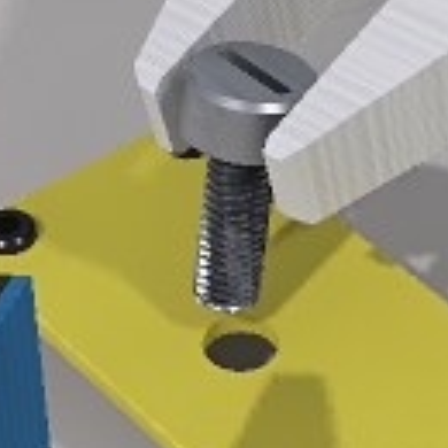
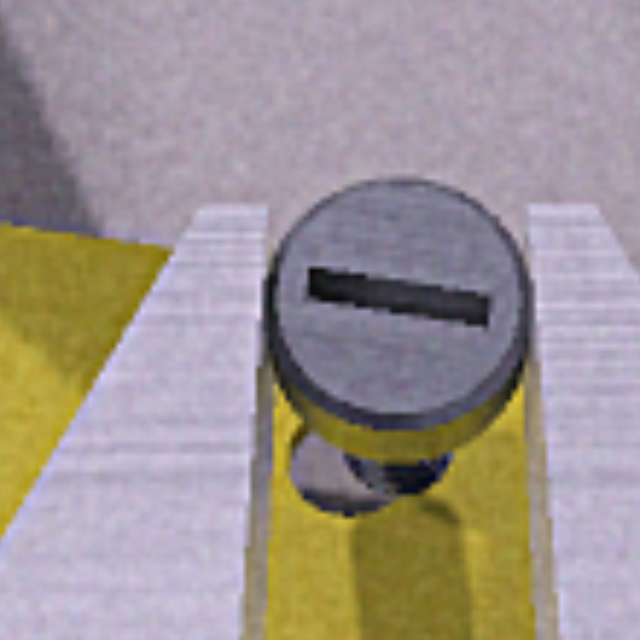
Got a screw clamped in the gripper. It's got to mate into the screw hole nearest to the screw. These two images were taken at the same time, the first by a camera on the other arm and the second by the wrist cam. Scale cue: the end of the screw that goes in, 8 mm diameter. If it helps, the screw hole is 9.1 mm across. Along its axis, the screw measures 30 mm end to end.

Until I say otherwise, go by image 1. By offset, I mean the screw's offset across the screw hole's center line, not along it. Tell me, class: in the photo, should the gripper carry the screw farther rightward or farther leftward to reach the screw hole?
It should carry it farther rightward.
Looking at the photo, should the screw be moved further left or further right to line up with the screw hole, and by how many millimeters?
Further right, 2 mm
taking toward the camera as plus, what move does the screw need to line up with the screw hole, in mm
+3 mm
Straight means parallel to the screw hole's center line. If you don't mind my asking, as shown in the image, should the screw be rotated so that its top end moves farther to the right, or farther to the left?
Its top end should move 7° farther to the left.
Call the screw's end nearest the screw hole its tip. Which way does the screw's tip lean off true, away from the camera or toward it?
Toward
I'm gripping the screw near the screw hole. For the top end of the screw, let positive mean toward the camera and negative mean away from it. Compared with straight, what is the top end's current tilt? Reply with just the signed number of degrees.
-9
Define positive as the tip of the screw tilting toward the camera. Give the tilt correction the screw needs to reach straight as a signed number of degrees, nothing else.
-9
